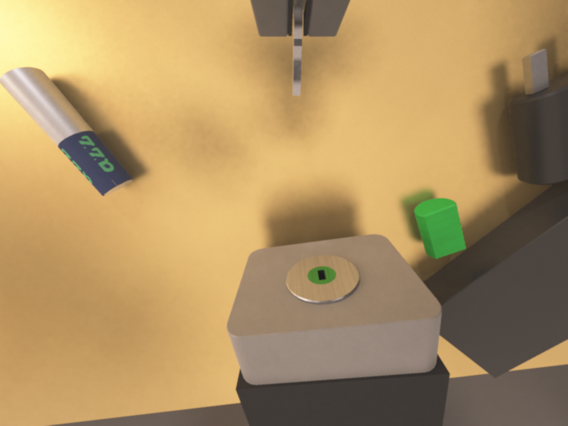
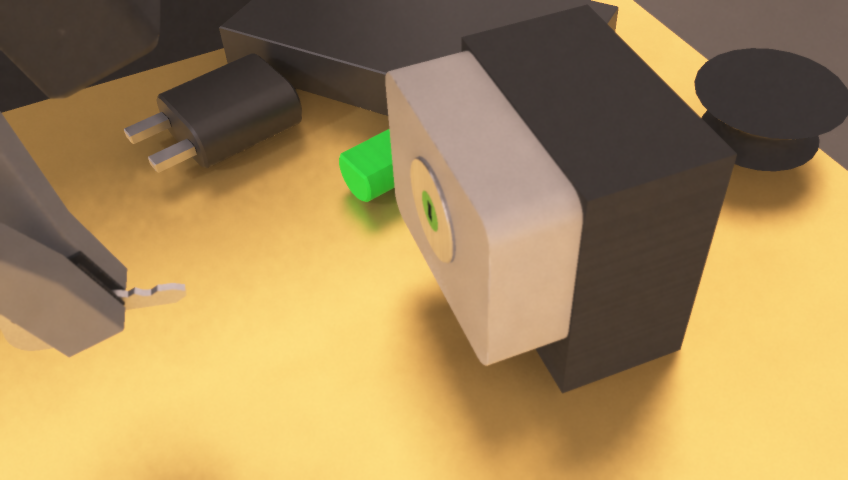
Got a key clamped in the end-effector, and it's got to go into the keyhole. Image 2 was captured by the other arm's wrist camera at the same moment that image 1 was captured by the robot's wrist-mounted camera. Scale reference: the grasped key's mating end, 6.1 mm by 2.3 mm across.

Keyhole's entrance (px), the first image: (321, 274)
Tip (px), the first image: (296, 95)
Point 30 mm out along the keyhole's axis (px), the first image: (313, 210)
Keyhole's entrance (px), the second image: (429, 211)
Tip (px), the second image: (185, 289)
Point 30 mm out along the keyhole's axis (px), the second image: (328, 242)
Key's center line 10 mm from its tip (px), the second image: (146, 295)
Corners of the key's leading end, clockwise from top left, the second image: (185, 284), (186, 289), (186, 295), (185, 290)
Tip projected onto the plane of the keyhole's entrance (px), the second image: (430, 214)
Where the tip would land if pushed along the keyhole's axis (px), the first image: (320, 273)
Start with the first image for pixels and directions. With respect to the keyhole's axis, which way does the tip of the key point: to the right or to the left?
Left
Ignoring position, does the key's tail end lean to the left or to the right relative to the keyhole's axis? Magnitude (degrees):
9.7° right
